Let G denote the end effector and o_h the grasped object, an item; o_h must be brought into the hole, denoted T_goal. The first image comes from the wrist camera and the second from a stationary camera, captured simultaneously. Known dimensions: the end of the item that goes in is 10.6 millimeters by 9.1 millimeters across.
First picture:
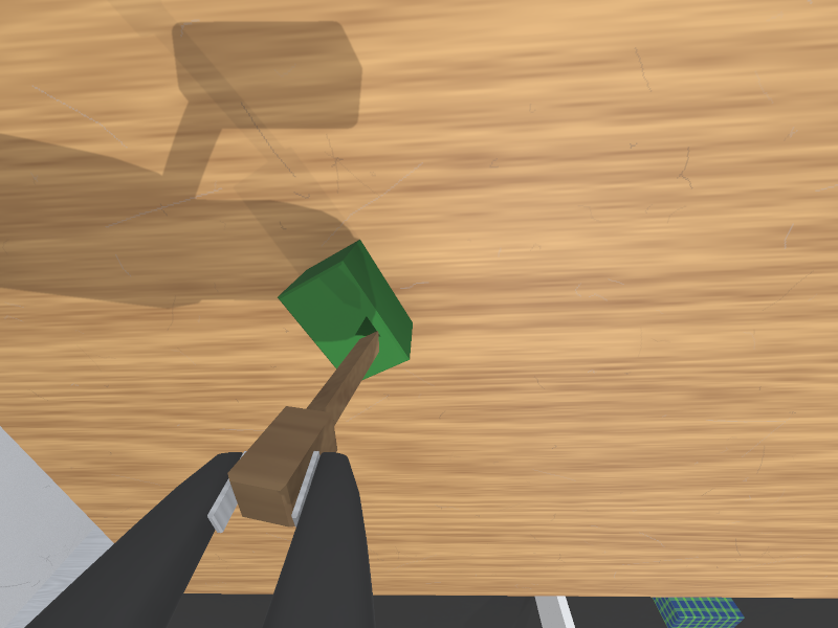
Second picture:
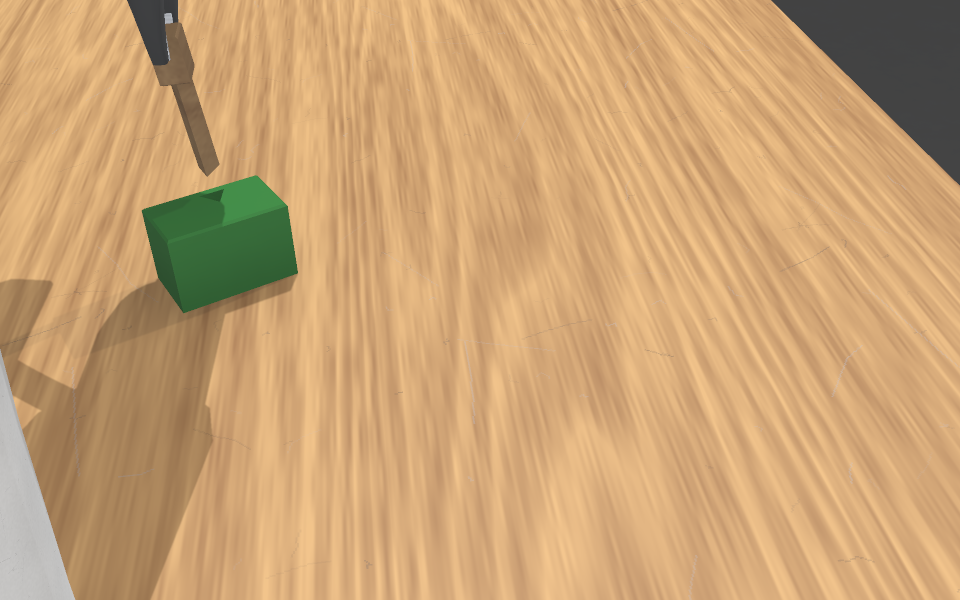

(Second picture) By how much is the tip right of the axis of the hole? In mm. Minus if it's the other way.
-0.3
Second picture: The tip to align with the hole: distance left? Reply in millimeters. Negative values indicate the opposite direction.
-0.3
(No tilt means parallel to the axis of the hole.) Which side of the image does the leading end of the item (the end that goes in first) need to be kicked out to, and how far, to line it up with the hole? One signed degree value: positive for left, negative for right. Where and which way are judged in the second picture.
6°
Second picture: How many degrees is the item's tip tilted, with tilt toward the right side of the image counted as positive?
6°
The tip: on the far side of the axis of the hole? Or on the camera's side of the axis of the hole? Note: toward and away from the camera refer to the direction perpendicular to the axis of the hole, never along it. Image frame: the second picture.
Far side
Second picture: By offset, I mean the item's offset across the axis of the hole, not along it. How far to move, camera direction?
4.9 mm toward the camera.
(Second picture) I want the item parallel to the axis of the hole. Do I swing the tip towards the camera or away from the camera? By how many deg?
Towards, 8°
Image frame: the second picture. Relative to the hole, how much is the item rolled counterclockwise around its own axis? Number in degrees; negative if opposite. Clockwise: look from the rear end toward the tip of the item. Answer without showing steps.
-29
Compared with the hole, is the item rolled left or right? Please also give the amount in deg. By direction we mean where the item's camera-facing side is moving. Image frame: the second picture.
Left, 29°
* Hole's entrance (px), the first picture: (367, 329)
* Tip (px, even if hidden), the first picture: (372, 339)
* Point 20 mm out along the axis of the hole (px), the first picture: (359, 352)
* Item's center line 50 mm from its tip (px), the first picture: (320, 416)
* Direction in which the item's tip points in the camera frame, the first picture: [0.19, -0.40, 0.90]
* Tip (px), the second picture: (208, 170)
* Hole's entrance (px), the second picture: (214, 195)
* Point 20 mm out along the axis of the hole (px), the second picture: (207, 159)
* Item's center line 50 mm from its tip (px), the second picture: (180, 84)
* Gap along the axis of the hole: 11.6 mm
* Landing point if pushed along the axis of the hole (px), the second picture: (212, 191)
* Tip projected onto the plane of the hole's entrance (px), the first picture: (376, 327)
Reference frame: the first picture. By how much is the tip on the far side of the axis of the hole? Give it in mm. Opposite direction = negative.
-2.9
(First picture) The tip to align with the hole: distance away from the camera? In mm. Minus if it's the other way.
2.9
